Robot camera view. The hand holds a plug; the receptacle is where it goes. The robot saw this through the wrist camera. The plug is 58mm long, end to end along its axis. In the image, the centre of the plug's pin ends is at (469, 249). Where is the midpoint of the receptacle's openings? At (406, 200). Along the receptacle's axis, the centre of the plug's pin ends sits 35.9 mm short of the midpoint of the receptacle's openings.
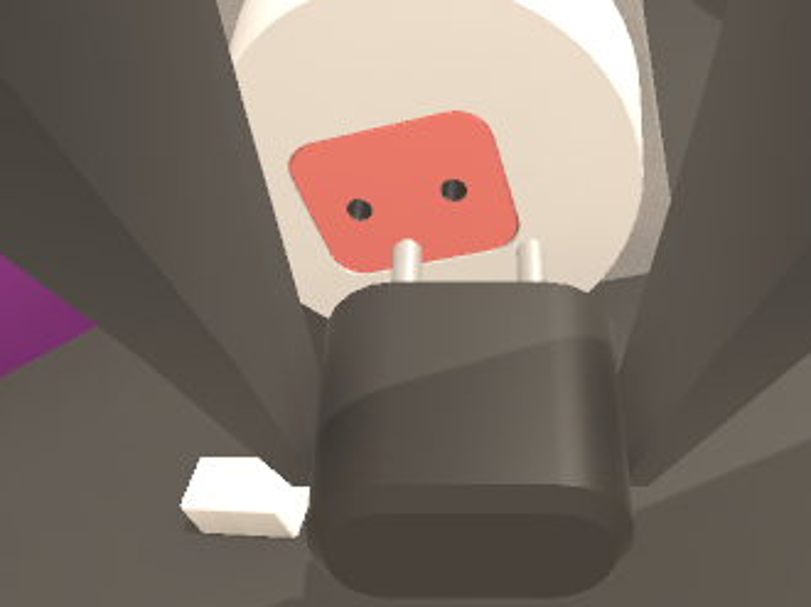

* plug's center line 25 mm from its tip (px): (469, 366)
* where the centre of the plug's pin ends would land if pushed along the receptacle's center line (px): (480, 103)

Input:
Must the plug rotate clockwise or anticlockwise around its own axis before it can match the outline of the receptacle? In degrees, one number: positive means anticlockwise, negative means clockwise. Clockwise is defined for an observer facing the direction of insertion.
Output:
16.3

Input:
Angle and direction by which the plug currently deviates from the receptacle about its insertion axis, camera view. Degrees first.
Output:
16.3° clockwise

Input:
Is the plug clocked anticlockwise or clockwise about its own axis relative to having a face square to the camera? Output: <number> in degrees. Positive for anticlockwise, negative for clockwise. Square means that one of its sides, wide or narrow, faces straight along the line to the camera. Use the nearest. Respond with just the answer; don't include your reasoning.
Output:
-0.3

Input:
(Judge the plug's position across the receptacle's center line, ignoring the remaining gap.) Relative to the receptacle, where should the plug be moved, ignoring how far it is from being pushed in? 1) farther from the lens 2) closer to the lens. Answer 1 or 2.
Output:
1

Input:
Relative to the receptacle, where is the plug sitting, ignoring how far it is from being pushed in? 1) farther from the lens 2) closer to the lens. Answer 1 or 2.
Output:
2

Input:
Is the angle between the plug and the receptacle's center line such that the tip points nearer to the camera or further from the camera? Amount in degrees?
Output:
3.0 deg further

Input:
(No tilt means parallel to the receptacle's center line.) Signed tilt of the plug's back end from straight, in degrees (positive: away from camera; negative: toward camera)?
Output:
-3.0°
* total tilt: 4.3 deg
